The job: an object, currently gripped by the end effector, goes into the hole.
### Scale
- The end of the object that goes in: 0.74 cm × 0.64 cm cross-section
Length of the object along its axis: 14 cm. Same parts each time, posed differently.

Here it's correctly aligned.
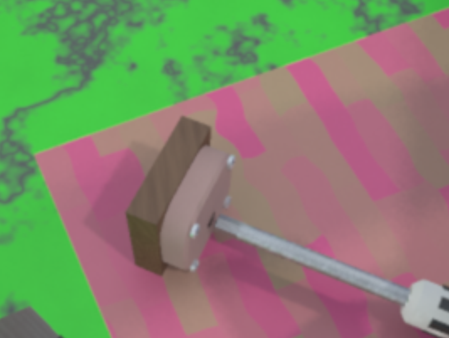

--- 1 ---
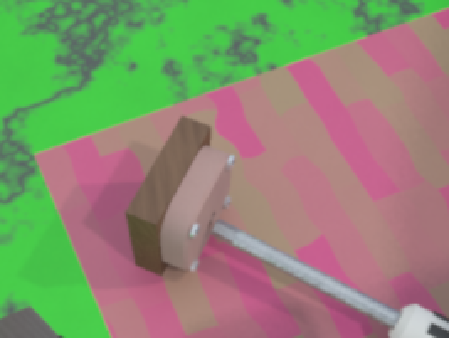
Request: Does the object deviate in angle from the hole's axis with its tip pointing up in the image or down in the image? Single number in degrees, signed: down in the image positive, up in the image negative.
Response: -5.4
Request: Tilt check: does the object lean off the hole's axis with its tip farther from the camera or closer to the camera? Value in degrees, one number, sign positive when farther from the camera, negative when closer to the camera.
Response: 0.7
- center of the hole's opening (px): (211, 219)

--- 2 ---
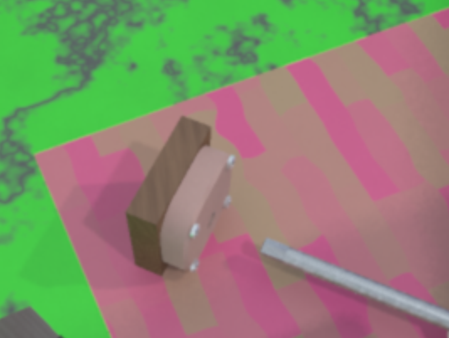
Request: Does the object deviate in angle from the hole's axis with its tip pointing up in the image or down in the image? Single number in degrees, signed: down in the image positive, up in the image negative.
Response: 0.0
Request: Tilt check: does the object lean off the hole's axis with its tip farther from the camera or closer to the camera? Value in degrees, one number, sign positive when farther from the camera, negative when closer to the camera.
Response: 0.0
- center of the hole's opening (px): (211, 219)

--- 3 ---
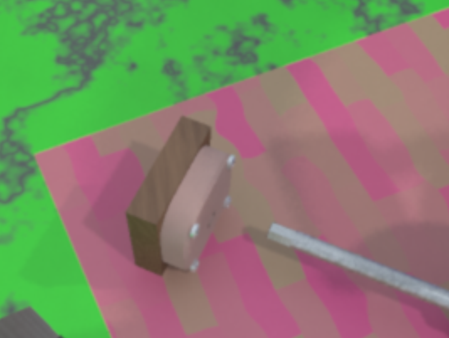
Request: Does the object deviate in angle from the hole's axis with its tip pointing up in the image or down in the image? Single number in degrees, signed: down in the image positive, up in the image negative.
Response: 0.0
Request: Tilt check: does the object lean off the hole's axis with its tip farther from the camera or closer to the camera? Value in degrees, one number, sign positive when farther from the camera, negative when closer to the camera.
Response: 0.0
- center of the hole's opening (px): (211, 219)
